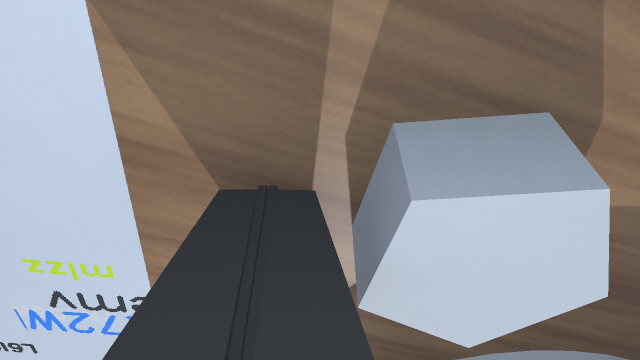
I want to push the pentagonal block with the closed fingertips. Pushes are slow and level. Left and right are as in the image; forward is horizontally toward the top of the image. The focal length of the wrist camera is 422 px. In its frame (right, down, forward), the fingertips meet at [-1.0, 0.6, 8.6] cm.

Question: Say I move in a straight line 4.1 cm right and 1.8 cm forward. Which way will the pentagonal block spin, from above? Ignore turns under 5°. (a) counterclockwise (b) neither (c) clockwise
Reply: c
